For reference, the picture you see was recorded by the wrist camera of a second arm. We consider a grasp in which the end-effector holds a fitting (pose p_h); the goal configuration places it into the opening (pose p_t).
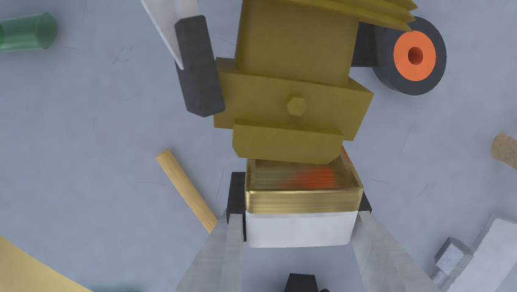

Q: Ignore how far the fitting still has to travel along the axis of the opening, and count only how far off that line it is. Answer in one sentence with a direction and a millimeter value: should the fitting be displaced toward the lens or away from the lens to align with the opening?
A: It should be displaced 2.8 mm away from the lens.

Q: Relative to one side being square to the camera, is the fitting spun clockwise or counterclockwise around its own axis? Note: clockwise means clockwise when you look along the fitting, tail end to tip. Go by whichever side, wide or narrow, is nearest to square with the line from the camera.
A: Counterclockwise

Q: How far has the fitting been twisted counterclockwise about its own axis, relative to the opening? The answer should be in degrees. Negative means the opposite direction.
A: 4

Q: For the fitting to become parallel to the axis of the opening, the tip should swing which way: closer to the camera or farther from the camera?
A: Farther

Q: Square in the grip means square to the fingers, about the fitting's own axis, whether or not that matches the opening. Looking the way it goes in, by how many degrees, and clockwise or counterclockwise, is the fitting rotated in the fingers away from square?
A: It's rotated 27° clockwise away from square.

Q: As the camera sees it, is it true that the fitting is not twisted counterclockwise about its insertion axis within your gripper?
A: Yes

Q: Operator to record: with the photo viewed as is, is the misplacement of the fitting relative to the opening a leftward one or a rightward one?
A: Leftward

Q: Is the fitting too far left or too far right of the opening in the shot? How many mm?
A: Left, 7.1 mm
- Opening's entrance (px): (300, 159)
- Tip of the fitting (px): (277, 141)
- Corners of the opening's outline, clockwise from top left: (255, 138), (333, 138), (355, 184), (254, 186)
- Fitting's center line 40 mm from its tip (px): (301, 2)
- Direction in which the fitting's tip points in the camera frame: [-0.14, 0.89, 0.44]
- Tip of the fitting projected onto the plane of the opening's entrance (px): (277, 162)
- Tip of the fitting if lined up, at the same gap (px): (301, 138)
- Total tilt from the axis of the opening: 8 degrees
